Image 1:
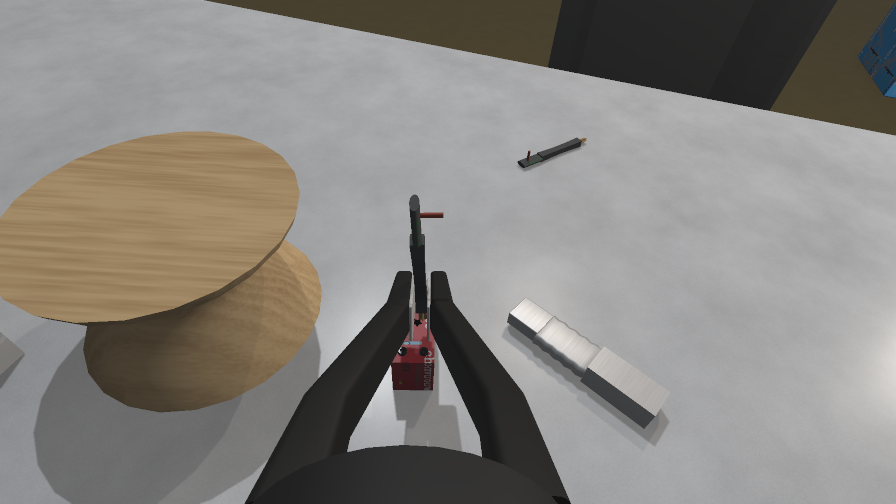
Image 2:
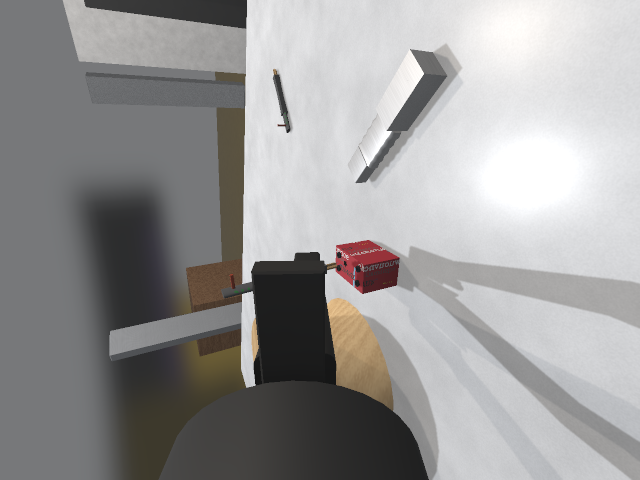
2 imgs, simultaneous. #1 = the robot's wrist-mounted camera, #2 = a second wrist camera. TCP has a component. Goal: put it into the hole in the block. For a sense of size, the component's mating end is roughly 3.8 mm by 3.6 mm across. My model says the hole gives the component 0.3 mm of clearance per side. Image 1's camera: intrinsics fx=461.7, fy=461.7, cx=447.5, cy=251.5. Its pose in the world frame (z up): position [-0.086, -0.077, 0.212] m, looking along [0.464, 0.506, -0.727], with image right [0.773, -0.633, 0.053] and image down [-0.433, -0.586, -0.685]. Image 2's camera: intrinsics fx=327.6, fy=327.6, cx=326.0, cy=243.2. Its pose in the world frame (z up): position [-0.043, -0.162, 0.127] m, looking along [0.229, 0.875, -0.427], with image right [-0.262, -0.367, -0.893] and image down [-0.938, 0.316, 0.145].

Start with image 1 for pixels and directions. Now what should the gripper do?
Tilt the component's rear end 3.2° right, pivoting on its tip. Shift the component 3 mm left and 4 mm away from the camera. Then guide it straight in.
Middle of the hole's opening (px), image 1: (417, 322)
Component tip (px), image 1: (422, 318)
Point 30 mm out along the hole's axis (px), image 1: (417, 282)
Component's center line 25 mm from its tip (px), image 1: (420, 283)
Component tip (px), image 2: (335, 264)
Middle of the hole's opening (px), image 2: (345, 263)
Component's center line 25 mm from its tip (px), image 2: (299, 274)
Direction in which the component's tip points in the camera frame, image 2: [0.89, -0.20, 0.41]
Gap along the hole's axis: 9 mm
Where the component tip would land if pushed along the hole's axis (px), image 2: (348, 262)
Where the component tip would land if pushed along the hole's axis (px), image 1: (422, 329)
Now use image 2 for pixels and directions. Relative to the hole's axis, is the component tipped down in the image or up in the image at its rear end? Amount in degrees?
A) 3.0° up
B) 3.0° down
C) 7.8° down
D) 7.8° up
B
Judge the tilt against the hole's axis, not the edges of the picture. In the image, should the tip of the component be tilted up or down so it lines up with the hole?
down
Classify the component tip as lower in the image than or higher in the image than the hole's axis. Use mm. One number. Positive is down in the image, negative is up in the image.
-1
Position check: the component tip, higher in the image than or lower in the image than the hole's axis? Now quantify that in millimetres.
1 mm higher
